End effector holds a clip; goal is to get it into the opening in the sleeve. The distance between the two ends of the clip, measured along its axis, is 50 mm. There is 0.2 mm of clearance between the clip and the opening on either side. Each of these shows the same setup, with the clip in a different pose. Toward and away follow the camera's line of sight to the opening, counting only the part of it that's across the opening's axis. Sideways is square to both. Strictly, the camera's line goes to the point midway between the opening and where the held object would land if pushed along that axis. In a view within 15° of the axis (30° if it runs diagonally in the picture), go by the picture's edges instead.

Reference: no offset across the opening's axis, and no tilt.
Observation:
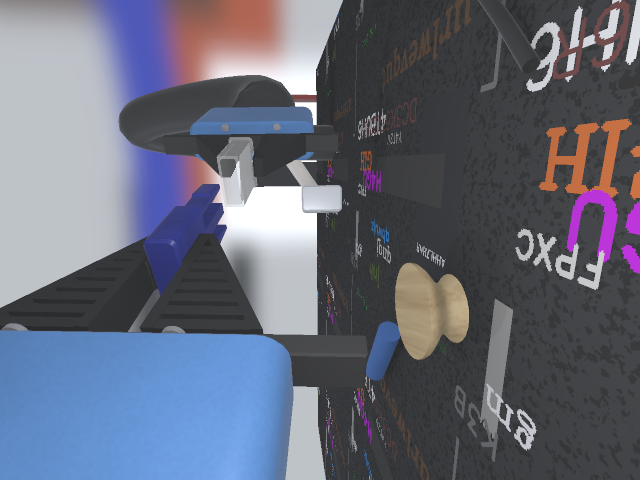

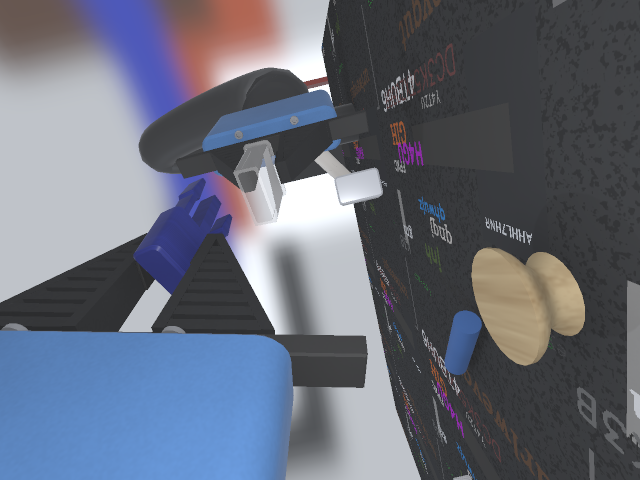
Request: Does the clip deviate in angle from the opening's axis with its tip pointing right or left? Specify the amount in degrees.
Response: left, 3°
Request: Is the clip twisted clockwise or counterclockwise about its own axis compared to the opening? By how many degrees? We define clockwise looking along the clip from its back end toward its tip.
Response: counterclockwise, 11°
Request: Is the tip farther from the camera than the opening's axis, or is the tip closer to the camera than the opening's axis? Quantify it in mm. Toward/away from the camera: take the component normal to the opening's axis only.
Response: farther, 10.5 mm
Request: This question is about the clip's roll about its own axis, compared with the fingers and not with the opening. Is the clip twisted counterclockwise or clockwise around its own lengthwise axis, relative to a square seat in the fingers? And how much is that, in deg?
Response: counterclockwise, 25°

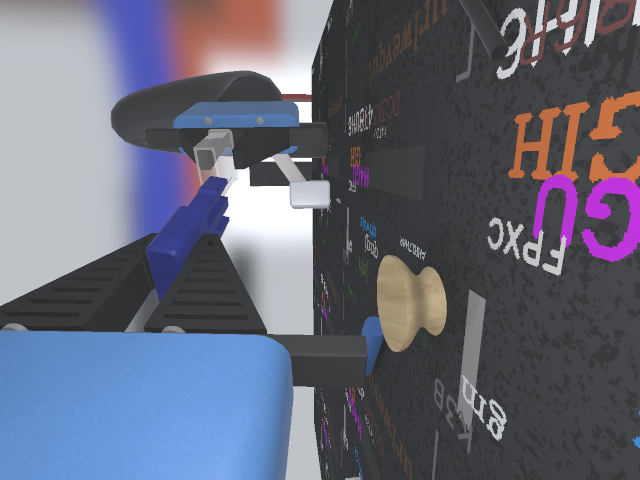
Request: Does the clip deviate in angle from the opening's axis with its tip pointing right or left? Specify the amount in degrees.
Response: right, 4°
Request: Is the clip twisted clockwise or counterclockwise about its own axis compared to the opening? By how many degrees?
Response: clockwise, 8°
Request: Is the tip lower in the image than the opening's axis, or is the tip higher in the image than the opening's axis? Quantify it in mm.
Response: 0.0 mm
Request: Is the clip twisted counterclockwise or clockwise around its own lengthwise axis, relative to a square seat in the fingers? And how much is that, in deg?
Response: clockwise, 8°

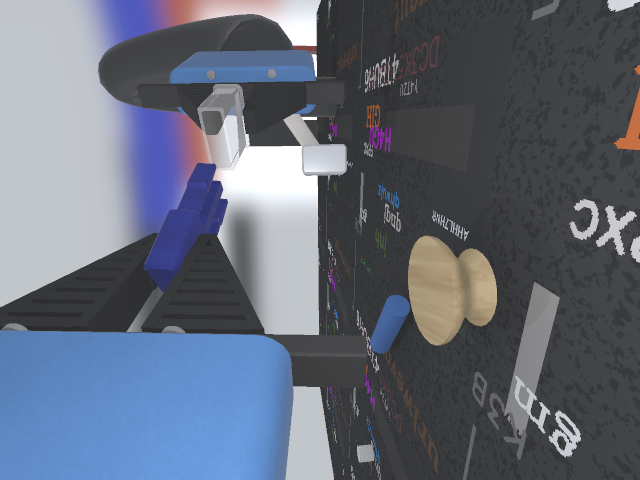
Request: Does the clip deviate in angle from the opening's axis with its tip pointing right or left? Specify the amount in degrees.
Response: left, 6°
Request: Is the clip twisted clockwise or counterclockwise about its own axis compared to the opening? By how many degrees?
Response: 0°
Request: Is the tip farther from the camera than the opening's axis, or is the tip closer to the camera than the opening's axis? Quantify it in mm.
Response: farther, 10.8 mm
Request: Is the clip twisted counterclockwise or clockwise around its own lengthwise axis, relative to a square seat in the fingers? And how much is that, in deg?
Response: 0°
